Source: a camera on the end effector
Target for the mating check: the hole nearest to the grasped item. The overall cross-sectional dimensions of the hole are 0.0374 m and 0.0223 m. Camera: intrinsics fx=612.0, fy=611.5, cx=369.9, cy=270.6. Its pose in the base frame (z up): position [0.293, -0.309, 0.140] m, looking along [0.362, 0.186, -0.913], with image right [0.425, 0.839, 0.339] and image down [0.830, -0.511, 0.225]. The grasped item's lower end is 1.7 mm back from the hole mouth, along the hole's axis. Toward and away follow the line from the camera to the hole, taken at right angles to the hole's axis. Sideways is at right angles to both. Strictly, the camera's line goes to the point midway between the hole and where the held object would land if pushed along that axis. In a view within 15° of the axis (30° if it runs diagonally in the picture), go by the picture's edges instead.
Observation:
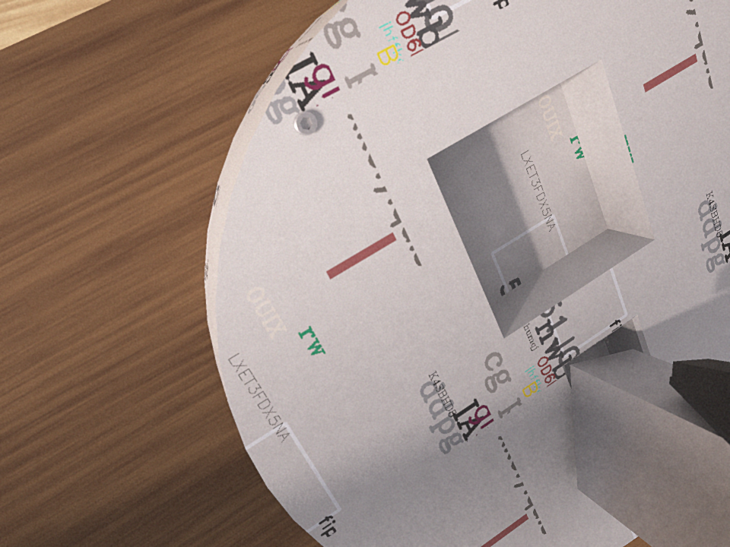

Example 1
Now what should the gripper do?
Tilt the grasped item's tail end 2.7° down in the image and 4.3° away from the camera, pivoting on its leading end. Turn it 20.8° counterclockwise, as seen from its tail end. Shift the grasped item 6.7 mm up in the image and 4.1 mm away from the camera. Then guide it straight in.
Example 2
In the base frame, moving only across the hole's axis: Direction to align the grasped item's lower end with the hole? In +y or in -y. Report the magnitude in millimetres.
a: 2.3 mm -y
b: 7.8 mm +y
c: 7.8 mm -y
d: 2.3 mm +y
b
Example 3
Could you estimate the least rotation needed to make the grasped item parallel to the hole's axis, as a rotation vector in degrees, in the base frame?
[0, 5, 0]
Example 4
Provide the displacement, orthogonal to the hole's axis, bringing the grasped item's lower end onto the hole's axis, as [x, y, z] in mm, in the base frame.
[0.3, 7.8, 0.0]
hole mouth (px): [621, 399]
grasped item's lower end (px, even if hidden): [603, 418]
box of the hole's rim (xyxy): [566, 320, 670, 474]
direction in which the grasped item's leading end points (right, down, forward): [-0.30, -0.15, 0.94]
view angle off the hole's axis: 48.7°
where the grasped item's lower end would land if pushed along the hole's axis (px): [598, 415]
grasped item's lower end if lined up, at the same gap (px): [626, 402]
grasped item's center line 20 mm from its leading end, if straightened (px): [663, 457]
